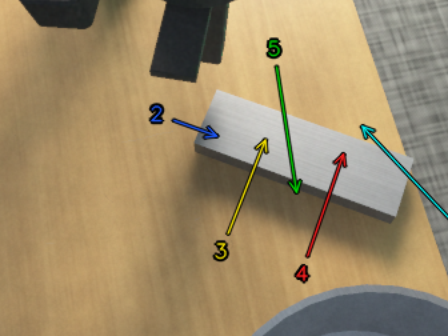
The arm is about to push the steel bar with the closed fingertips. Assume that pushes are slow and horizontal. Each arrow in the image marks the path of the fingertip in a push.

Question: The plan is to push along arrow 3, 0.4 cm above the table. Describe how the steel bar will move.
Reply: It slides, and turns clockwise by about 25° (seen from above).
